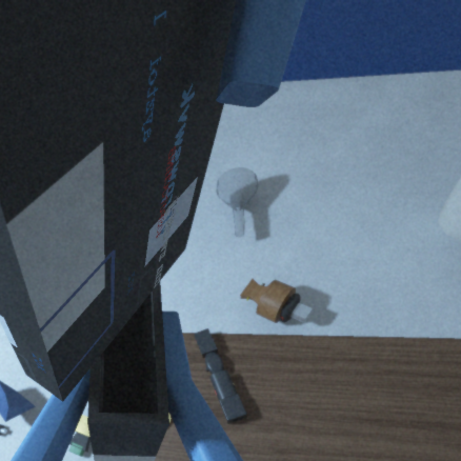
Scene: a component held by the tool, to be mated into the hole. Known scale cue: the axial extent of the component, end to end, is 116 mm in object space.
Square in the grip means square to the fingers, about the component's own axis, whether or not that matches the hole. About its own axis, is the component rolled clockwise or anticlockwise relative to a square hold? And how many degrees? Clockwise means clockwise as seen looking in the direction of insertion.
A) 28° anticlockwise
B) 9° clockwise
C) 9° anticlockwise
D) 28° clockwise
D

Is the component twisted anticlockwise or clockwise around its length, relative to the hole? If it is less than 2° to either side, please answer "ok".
clockwise

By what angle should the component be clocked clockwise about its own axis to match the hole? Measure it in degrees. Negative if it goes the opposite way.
-35

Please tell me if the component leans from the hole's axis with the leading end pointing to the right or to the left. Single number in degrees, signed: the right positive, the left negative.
-1

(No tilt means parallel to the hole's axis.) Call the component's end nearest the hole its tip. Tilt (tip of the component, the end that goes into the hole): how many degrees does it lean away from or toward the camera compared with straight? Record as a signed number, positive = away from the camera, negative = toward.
2°

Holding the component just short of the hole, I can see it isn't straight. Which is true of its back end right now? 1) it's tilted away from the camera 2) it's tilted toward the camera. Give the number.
2

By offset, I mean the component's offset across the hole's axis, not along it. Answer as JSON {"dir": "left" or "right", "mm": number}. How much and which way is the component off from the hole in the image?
{"dir": "left", "mm": 4.5}

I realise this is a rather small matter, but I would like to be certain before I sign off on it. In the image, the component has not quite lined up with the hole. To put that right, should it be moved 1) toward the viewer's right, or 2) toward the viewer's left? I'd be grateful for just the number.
1

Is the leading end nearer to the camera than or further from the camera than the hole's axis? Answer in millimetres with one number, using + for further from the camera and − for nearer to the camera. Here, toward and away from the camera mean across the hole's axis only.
-1.4
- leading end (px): x=113, y=305
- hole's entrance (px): x=127, y=307
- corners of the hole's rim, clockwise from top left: x=105, y=229, x=149, y=230, x=158, y=413, x=98, y=412
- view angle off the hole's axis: 34°
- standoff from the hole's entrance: 2.8 mm
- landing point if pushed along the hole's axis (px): x=113, y=310
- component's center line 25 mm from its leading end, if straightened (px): x=114, y=252
